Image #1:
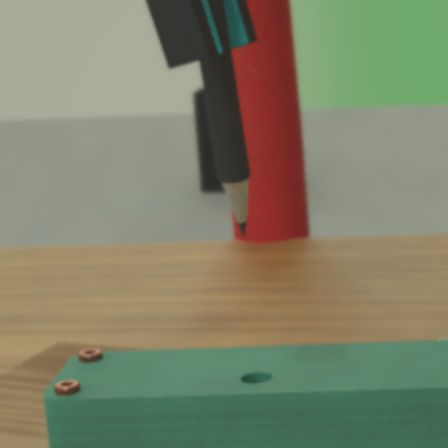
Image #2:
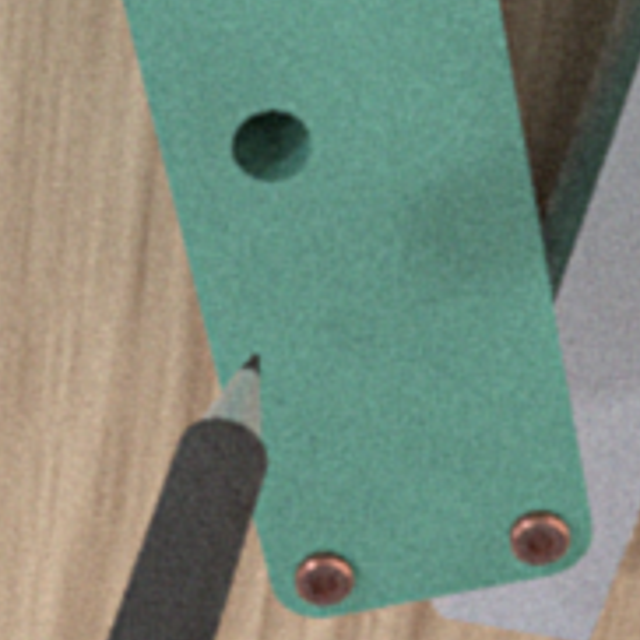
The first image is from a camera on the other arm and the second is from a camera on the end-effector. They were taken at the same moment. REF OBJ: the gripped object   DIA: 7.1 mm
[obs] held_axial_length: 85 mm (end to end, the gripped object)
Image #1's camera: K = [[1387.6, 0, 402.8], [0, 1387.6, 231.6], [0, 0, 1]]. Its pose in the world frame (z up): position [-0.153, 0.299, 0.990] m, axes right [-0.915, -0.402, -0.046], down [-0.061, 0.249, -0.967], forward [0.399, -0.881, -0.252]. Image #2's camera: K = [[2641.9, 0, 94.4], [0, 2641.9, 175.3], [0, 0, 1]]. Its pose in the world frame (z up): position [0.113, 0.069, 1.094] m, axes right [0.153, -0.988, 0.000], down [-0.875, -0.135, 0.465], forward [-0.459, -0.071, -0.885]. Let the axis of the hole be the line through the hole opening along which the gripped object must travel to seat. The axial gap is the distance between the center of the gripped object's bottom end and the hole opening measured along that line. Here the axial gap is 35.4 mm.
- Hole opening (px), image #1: x=256, y=377
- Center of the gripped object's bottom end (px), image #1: x=243, y=235
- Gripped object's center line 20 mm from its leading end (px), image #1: x=230, y=153
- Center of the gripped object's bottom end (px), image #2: x=255, y=356
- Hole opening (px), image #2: x=271, y=146
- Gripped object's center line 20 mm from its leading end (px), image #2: x=208, y=497
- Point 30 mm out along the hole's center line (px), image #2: x=293, y=311
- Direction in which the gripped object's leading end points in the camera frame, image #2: [0.23, -0.47, 0.86]
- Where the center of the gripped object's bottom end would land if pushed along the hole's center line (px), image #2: x=234, y=155
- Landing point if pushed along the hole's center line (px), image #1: x=255, y=383
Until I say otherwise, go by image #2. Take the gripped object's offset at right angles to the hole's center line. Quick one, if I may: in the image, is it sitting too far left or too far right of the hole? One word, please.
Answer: left
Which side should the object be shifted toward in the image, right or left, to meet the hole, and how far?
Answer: Right, 3.5 mm
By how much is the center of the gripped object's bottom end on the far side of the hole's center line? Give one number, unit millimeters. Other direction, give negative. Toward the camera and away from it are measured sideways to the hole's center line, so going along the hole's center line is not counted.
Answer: 0.5
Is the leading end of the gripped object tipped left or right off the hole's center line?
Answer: Right
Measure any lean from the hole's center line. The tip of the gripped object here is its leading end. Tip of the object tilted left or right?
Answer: Right
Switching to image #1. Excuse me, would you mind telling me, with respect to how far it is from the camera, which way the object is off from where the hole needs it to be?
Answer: Too near the camera
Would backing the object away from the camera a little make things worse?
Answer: No
